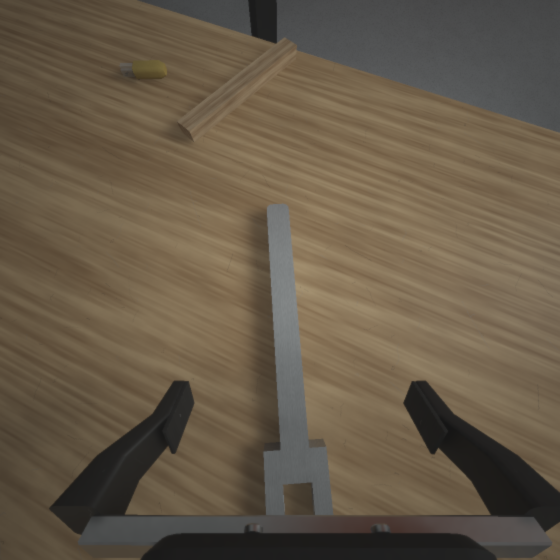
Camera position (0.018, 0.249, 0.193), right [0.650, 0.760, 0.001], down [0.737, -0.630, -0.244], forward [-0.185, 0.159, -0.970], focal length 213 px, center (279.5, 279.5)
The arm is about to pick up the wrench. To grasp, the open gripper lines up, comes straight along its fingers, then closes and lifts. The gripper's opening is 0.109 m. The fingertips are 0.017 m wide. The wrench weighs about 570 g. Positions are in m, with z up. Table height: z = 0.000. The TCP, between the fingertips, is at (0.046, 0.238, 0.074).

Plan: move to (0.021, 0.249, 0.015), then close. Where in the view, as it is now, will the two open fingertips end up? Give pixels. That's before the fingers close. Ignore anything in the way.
(215, 336) and (350, 336)

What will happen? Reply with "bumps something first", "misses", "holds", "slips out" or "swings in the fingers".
holds
